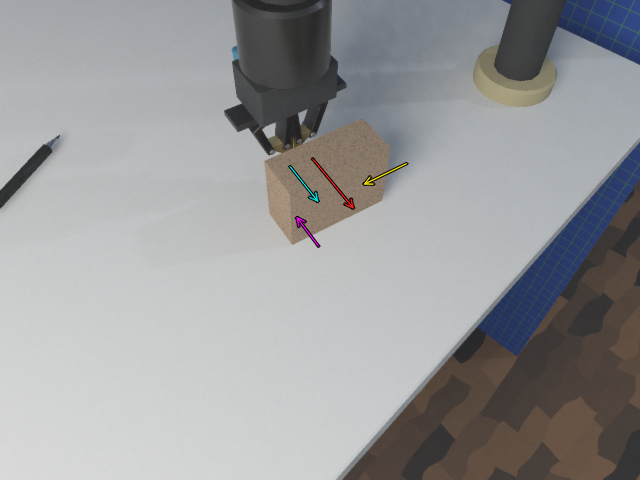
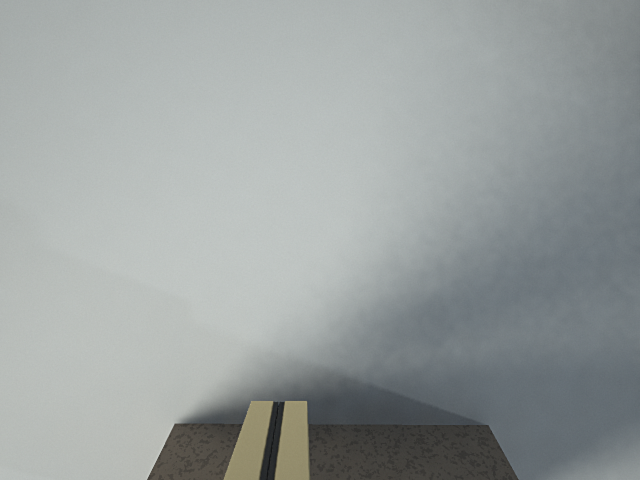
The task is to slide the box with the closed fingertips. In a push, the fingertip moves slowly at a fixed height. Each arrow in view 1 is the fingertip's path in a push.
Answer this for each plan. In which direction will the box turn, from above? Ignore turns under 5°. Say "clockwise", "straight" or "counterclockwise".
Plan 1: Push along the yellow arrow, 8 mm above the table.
straight
